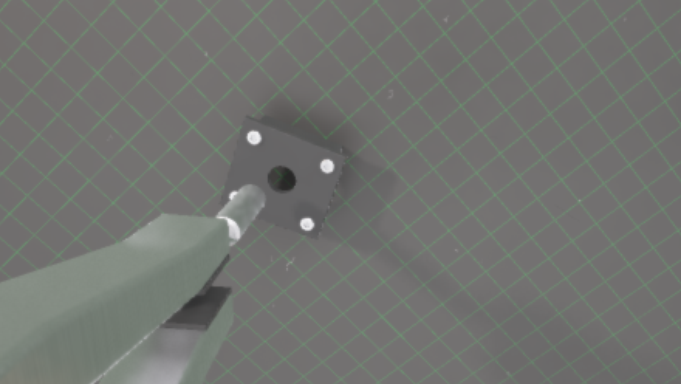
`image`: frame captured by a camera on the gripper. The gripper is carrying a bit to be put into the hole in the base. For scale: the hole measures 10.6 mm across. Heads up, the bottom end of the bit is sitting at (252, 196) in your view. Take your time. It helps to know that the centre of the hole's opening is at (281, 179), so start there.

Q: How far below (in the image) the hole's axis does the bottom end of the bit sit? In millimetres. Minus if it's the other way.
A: 1.4
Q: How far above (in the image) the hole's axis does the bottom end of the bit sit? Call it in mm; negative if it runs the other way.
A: -1.4
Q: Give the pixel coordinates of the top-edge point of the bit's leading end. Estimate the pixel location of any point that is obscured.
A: (251, 186)
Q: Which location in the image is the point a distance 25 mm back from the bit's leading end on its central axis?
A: (232, 222)
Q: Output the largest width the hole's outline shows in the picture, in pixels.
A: 30 px
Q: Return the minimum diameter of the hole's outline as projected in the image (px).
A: 26 px
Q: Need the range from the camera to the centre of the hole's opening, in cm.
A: 26.2 cm
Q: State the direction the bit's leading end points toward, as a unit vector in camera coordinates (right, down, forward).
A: [0.00, -0.42, 0.91]
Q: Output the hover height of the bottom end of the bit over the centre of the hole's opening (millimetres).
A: 15.7 mm
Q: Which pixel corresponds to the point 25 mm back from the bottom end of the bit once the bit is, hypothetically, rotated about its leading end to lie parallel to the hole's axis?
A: (232, 222)
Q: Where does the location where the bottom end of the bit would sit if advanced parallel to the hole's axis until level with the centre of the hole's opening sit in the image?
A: (263, 183)
